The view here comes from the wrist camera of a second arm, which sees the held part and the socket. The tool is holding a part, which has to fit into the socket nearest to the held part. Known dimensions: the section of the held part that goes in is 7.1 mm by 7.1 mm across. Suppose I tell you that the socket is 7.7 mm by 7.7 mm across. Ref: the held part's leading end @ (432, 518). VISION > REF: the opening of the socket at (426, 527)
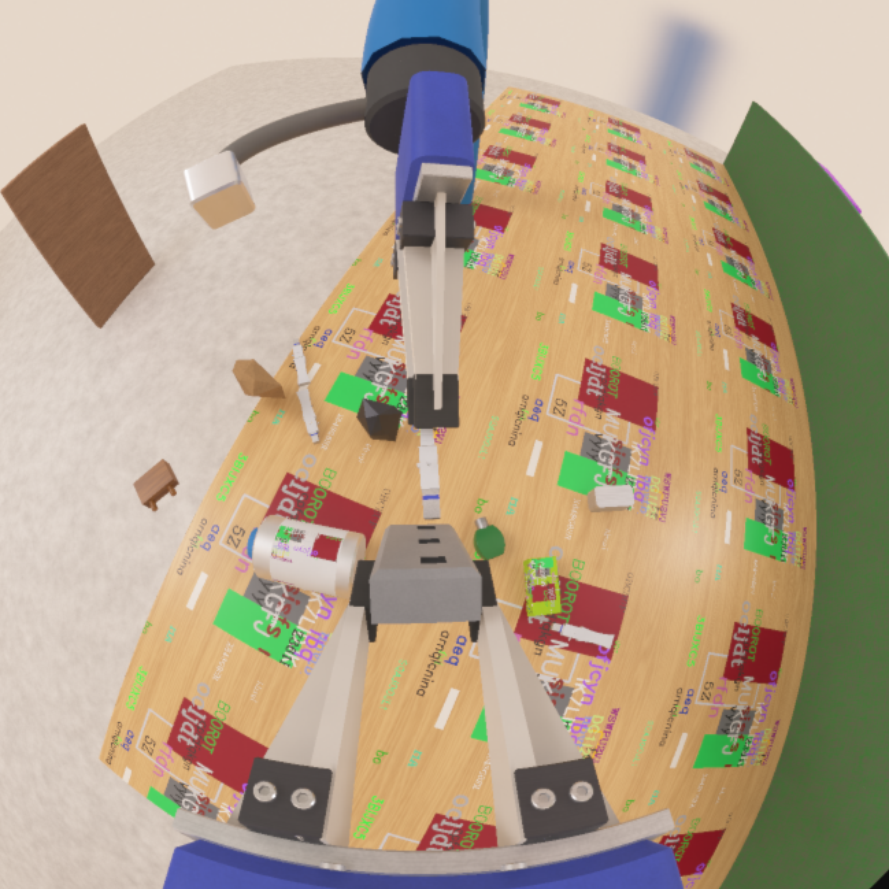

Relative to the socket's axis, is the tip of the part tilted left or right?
right
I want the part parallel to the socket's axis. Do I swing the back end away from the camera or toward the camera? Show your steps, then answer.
If it were straight, the part would be seen about 80° from end-on
It's seen about 96° from end-on
Its back end leans 96 - 80 = 16° away from the camera, so its tip points toward the camera
=> toward
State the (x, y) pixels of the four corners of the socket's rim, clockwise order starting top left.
(417, 526), (434, 525), (435, 529), (417, 529)
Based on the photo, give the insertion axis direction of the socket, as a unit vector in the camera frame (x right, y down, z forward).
[0.01, 1.00, -0.08]
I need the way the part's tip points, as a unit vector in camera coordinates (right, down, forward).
[0.05, 0.94, -0.34]
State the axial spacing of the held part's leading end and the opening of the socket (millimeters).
3.7 mm
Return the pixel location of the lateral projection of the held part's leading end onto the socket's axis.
(426, 519)
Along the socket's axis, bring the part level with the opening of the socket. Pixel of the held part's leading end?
(432, 527)
